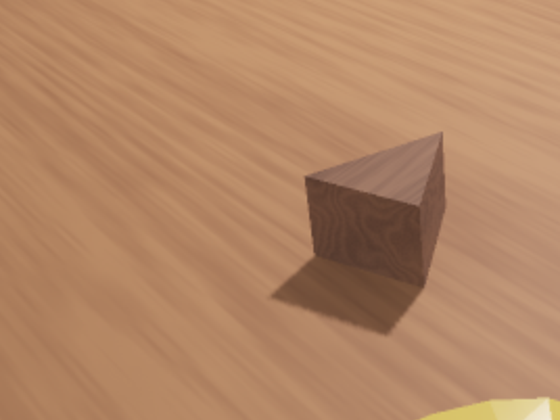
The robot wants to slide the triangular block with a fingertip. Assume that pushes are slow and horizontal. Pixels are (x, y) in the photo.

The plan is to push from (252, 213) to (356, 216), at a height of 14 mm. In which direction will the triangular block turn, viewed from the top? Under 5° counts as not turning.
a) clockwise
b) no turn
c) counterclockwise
c
